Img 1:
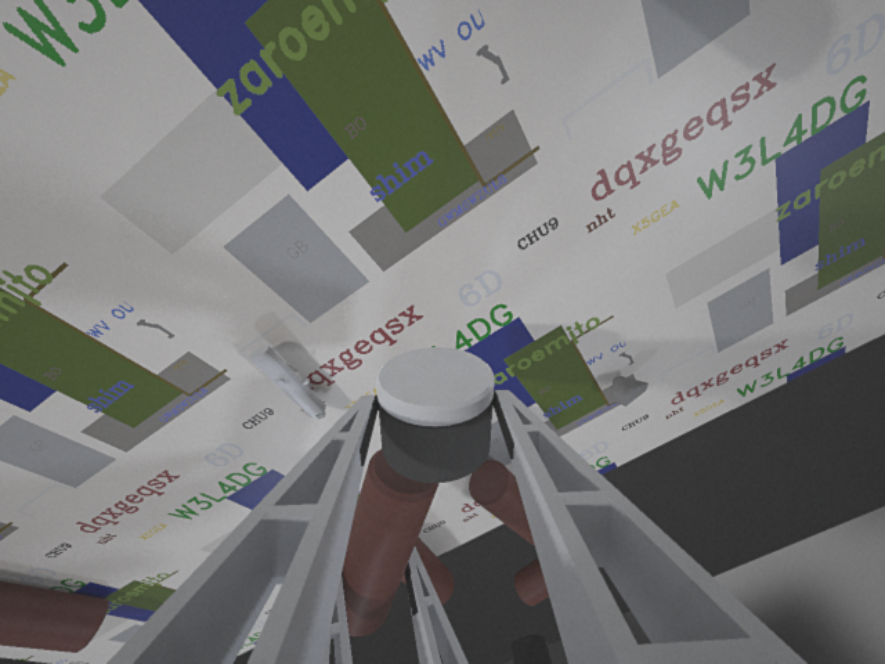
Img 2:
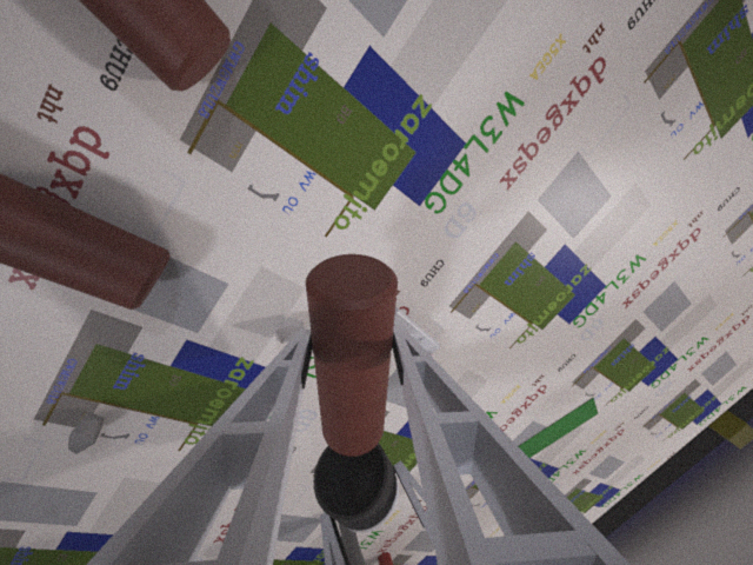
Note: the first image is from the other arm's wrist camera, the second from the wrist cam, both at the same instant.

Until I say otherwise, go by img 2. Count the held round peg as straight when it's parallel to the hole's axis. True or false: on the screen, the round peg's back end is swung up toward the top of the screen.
True
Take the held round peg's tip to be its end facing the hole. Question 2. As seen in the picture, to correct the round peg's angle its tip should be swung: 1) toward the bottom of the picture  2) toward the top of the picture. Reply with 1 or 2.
2
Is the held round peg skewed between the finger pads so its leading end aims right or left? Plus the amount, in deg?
0°
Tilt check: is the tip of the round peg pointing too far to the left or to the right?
left
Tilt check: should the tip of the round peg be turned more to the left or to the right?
right
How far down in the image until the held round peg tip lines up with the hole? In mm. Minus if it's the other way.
13.9
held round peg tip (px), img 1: [405, 468]
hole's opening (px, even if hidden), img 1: [436, 441]
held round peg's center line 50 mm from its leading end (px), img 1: [378, 547]
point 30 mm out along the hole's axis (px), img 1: [436, 499]
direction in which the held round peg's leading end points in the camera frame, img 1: [0.29, -0.88, -0.36]
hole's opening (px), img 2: [350, 472]
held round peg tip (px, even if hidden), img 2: [353, 426]
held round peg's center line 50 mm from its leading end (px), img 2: [352, 359]
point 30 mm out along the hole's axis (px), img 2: [330, 451]
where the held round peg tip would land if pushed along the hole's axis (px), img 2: [364, 442]
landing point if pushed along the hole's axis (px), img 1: [403, 426]
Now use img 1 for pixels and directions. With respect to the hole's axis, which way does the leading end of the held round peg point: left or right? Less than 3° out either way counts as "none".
right
